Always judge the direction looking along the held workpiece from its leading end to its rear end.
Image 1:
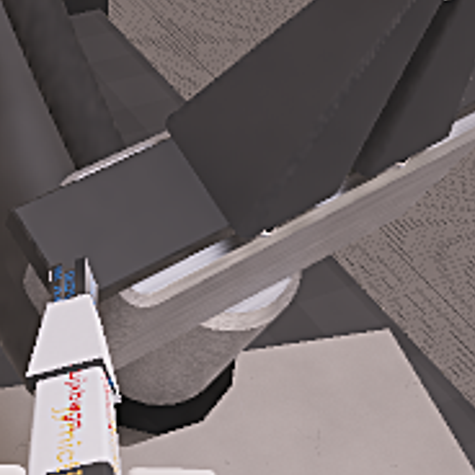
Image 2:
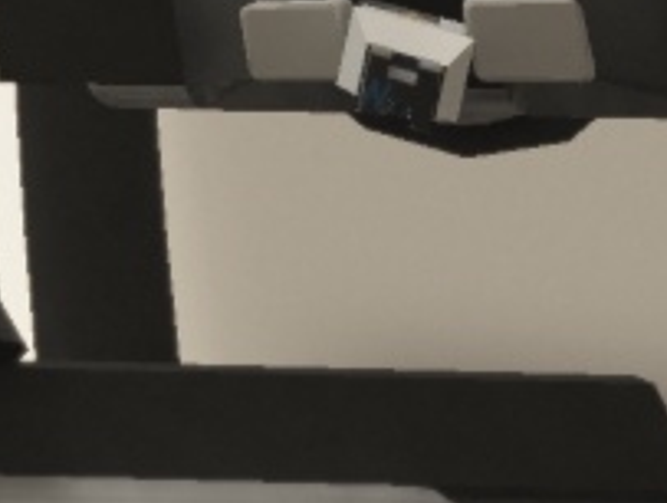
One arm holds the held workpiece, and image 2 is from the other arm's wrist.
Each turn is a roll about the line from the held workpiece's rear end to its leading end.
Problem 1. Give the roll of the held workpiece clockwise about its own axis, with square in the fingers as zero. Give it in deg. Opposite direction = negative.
+19

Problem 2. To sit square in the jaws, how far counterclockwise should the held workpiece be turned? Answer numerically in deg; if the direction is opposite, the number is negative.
+19

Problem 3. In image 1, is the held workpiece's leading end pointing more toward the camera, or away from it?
away
